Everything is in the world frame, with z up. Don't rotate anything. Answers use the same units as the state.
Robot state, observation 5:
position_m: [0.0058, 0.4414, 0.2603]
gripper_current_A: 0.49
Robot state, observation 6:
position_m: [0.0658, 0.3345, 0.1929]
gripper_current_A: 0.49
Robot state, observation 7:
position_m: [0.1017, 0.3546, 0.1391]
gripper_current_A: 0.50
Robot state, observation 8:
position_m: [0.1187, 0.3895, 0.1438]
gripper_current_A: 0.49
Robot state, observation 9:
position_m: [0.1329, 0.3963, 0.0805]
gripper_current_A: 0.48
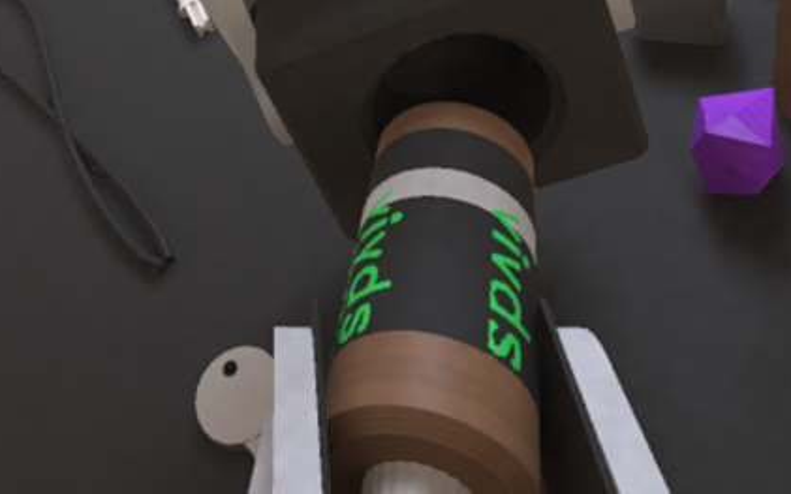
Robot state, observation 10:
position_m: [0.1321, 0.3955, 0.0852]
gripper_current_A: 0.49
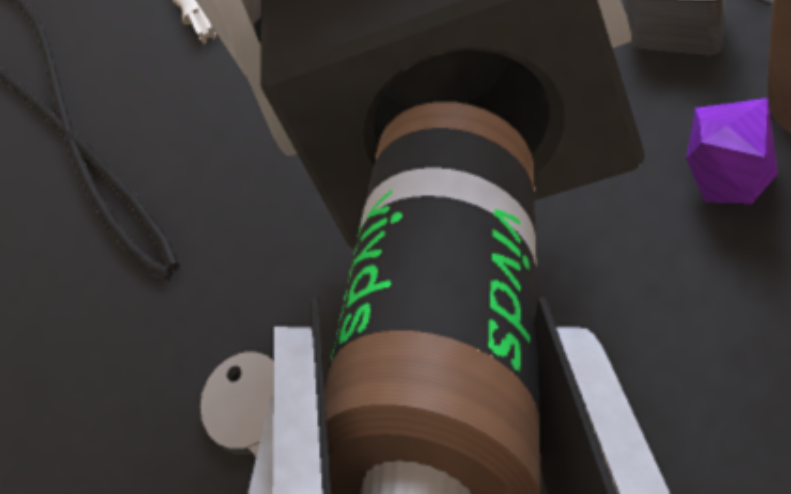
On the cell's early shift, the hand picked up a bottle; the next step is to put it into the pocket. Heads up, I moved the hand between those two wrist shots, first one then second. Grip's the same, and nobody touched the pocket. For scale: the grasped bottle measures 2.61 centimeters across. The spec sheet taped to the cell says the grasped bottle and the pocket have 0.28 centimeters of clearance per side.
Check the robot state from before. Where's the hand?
[0.1321, 0.3955, 0.0852]
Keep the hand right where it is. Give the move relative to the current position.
[0.0000, 0.0000, 0.0000]
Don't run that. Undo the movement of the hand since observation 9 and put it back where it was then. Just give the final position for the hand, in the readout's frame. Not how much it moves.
[0.1329, 0.3963, 0.0805]
